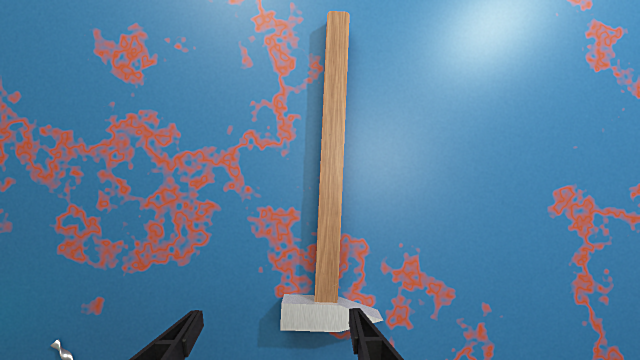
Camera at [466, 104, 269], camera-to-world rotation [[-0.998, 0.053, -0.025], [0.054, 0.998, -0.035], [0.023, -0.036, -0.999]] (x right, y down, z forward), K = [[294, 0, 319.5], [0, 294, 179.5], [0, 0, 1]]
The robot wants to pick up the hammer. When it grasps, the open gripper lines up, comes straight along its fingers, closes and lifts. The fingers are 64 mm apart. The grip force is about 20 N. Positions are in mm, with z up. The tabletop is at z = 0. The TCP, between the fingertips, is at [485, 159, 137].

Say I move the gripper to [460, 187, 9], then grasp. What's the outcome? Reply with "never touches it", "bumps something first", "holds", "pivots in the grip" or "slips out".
holds

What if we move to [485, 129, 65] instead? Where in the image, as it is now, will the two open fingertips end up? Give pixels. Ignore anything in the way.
[240, 228] and [333, 227]

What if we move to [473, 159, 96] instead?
[250, 286] and [360, 285]

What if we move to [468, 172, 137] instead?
[242, 346] and [387, 343]

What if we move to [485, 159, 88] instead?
[233, 282] and [339, 281]

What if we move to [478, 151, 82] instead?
[246, 266] and [348, 265]

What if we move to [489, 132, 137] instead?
[190, 257] and [335, 255]

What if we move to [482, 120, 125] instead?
[215, 225] and [347, 224]

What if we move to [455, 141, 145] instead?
[265, 278] and [418, 276]
